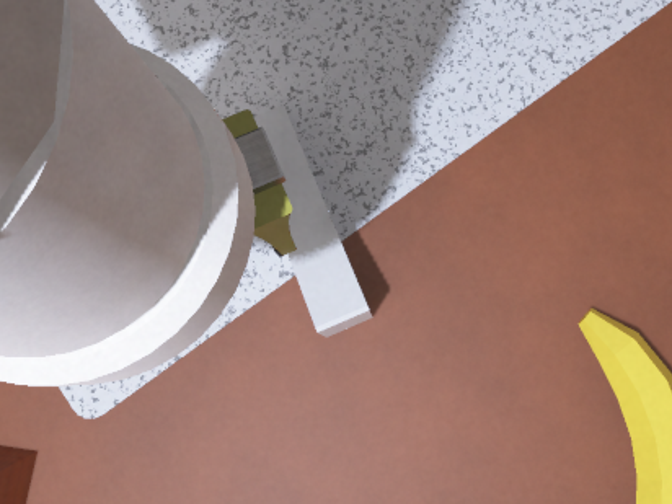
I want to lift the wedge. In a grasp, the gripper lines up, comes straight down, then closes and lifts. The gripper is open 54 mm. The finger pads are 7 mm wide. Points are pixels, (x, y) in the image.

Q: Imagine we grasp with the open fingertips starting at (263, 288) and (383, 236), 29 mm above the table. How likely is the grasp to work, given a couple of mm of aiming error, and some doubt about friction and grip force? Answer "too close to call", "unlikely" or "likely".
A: likely
